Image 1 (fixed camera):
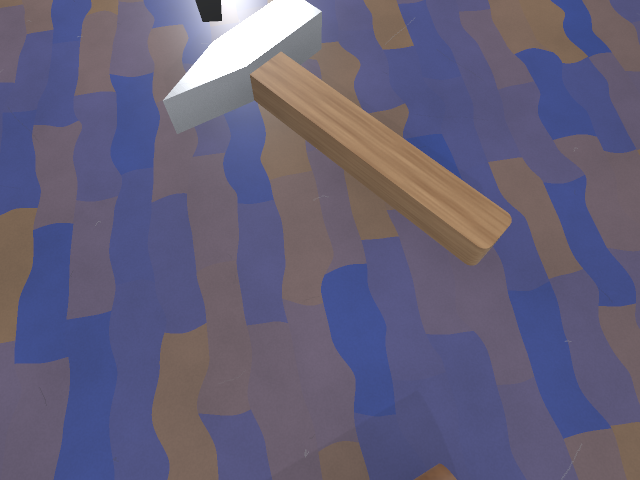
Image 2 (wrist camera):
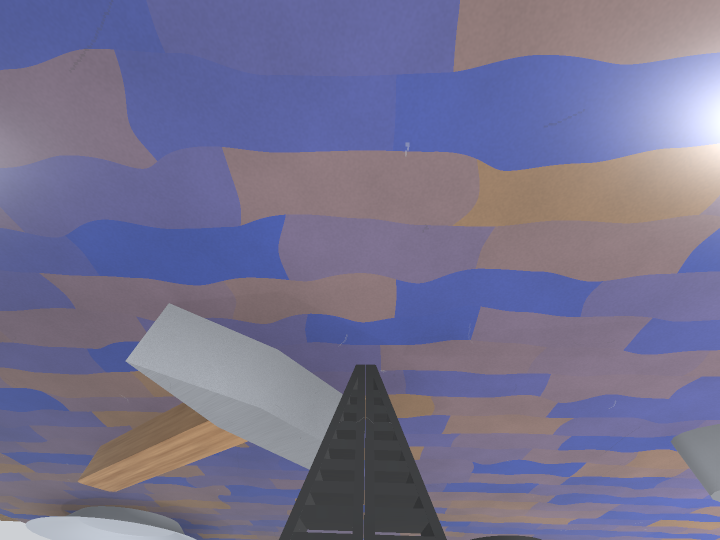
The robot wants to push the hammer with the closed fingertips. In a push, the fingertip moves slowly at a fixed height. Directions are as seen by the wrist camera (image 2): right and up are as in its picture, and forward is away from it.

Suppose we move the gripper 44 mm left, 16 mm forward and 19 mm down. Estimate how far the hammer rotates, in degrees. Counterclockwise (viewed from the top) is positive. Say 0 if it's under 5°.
0

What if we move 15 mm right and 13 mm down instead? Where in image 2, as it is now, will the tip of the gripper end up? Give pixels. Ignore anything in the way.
(404, 405)

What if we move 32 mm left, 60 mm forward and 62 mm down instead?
(309, 443)
